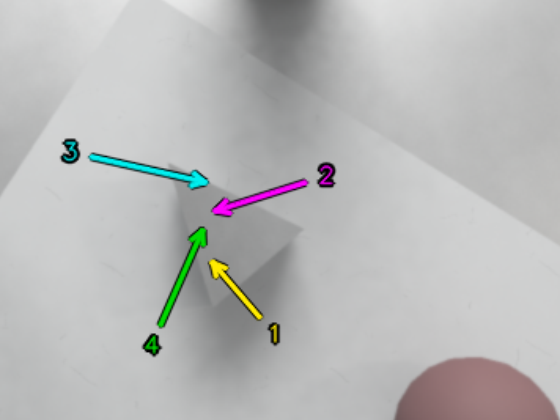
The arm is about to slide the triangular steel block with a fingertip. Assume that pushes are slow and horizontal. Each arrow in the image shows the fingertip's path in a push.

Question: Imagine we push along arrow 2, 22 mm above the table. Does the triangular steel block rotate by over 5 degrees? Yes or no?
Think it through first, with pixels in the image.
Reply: The push goes from [305, 182] to [215, 210].
In the image, it goes mostly left.
The center of mass is at [228, 236].
The push's line passes above the center of mass.
Pushing left, above the center of mass, turns it counterclockwise.
Answer: Yes
